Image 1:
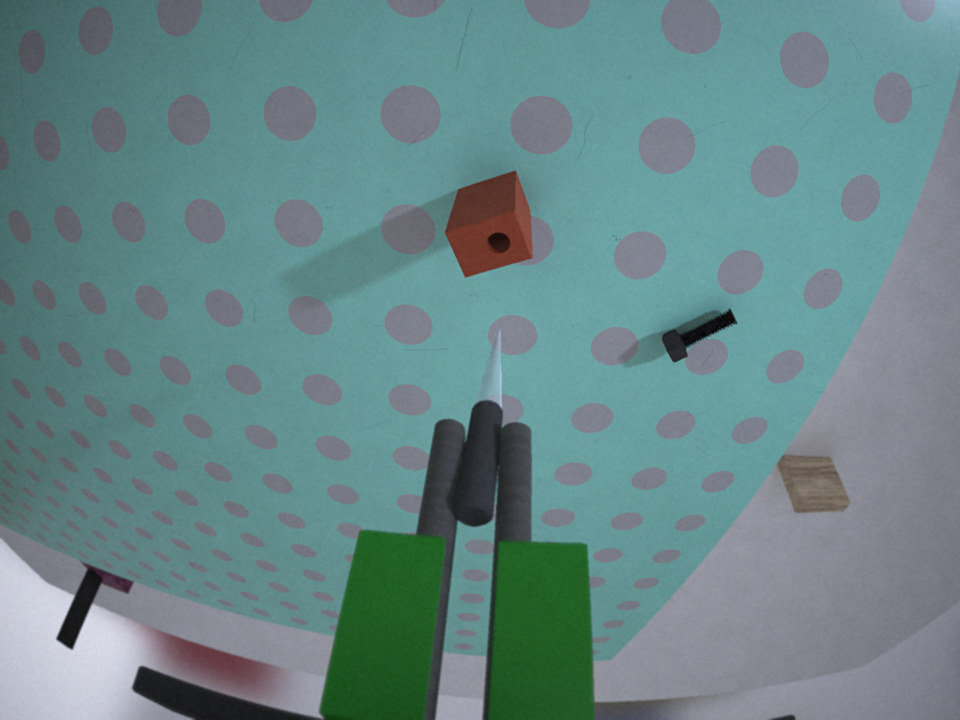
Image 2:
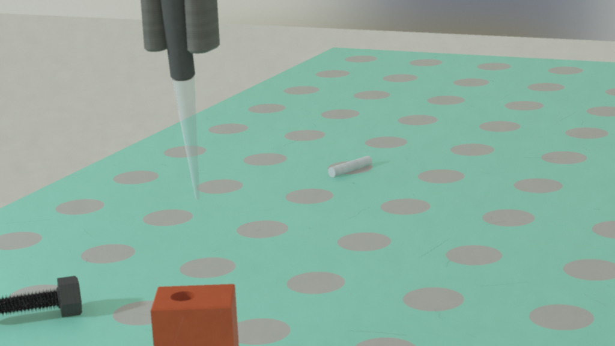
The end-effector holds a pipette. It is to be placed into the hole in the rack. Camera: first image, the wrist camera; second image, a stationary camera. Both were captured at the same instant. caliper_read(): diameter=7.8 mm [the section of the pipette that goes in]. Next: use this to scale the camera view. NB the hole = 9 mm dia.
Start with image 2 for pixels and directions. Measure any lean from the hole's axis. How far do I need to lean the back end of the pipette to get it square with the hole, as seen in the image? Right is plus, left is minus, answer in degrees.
3°
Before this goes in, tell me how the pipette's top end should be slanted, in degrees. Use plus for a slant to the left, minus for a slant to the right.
-3°
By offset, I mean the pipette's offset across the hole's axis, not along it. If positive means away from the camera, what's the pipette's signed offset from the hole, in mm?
+18.2 mm
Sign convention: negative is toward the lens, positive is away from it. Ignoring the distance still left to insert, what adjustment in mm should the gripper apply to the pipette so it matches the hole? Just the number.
-18.2
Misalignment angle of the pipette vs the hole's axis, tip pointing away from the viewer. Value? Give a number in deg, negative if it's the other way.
8
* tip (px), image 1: (498, 331)
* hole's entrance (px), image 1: (498, 243)
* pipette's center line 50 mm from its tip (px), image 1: (486, 416)
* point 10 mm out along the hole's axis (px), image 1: (497, 255)
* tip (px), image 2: (197, 198)
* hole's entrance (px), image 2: (182, 296)
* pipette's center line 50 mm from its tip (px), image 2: (182, 70)
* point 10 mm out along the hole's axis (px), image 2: (180, 270)
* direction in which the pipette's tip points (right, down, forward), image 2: [0.07, 0.90, 0.43]
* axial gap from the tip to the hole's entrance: 3.01 cm
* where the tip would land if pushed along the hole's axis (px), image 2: (203, 275)
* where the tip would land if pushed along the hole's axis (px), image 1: (501, 287)
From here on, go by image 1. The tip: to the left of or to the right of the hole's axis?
right
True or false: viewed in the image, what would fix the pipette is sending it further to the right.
False
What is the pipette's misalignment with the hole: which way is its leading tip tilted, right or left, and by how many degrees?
Right, 2 degrees
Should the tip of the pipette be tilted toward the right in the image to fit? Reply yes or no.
no
